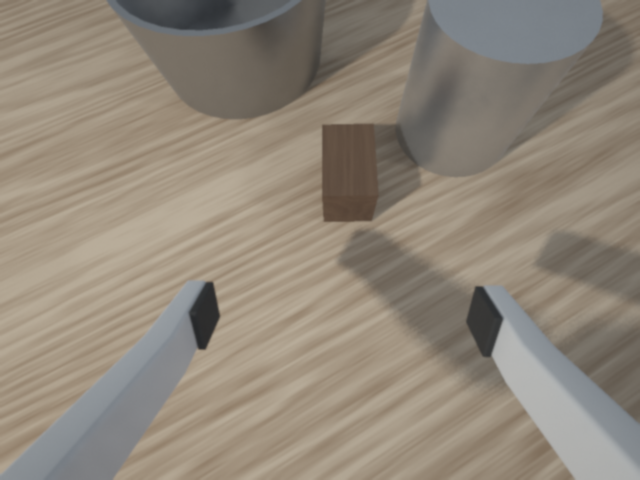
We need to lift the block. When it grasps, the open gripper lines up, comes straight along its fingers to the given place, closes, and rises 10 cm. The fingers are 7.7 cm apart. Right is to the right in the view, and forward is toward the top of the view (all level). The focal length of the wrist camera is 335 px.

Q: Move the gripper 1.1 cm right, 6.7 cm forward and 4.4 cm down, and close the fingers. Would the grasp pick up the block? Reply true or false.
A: true

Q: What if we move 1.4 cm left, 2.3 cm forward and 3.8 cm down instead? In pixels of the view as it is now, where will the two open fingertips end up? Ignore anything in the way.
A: (218, 265) and (394, 267)

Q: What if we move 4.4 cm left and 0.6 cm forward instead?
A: (84, 283) and (323, 287)

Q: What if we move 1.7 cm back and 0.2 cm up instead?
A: (208, 357) and (482, 364)

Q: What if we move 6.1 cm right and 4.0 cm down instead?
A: (393, 316) and (584, 320)

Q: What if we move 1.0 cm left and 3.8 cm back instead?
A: (165, 440) and (454, 450)

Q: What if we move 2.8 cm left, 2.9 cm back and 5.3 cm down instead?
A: (186, 390) and (366, 396)

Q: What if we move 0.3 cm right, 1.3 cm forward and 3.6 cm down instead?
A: (255, 286) and (439, 289)

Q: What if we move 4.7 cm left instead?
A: (69, 300) and (312, 304)
